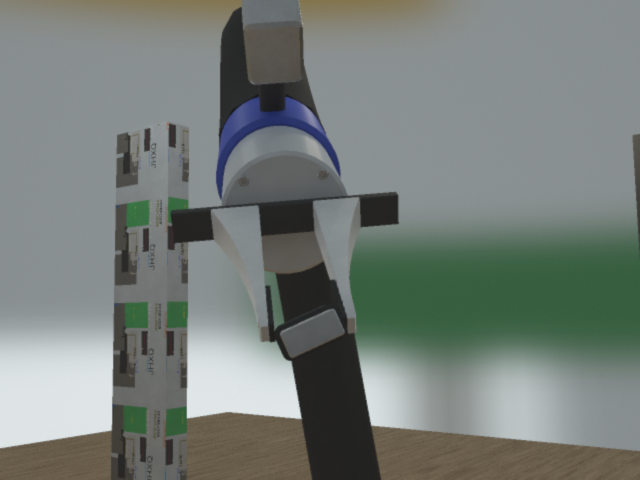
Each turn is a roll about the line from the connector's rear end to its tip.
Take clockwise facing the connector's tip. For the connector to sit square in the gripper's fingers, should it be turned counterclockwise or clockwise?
Clockwise

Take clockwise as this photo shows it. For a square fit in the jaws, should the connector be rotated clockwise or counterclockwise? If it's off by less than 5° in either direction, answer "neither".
Clockwise
